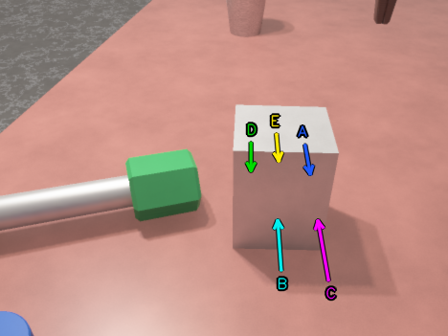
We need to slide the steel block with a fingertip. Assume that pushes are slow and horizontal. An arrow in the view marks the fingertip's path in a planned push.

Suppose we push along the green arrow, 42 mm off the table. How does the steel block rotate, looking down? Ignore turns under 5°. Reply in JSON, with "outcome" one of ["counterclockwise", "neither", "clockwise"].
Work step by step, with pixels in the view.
The push goes from [250, 142] to [250, 170].
In the view, it goes mostly down.
The center of mass is at [278, 178].
The push's line passes left of the center of mass.
Pushing down, left of the center of mass, turns it counterclockwise.
Answer: {"outcome": "counterclockwise"}
